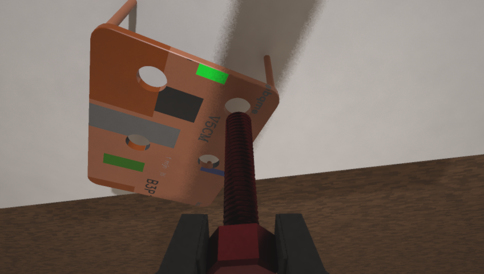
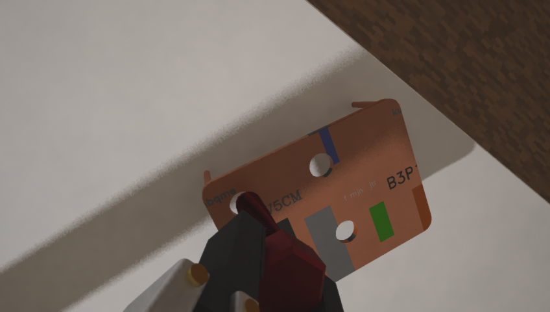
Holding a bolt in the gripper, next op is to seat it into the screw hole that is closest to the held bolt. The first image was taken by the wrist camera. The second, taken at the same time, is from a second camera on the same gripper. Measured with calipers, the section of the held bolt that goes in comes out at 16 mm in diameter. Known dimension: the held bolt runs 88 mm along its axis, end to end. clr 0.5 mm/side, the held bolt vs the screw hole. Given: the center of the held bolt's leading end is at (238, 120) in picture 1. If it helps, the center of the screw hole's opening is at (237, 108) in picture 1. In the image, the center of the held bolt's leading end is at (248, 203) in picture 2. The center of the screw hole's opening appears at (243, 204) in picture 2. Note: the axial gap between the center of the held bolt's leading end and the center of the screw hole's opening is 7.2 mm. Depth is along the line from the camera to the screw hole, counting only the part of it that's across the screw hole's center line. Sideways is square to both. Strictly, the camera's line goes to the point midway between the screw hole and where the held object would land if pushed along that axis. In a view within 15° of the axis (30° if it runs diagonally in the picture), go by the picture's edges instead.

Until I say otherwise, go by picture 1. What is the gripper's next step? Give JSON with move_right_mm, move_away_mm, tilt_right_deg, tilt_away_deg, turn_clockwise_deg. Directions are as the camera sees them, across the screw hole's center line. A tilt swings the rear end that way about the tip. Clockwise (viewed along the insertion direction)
{"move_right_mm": -0.6, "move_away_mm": -3.7, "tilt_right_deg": -1, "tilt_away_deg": 0, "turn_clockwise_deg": 0}
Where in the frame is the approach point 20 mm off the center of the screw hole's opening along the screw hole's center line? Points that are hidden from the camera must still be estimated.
(237, 130)
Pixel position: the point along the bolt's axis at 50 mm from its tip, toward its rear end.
(240, 189)
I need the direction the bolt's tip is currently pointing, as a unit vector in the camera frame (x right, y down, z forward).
[-0.03, -0.71, 0.71]
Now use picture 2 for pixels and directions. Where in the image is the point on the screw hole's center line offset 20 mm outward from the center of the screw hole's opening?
(248, 216)
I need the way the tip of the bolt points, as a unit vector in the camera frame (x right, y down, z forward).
[-0.23, -0.15, 0.96]
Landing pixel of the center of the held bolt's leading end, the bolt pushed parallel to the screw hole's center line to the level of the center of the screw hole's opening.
(246, 199)
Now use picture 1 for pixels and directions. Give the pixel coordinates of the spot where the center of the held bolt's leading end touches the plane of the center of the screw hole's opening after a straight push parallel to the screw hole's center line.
(238, 113)
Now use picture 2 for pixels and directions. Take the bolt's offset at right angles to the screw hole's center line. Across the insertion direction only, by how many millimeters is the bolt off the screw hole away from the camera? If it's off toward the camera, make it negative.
-2 mm
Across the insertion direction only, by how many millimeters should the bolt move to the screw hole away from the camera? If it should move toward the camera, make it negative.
+2 mm
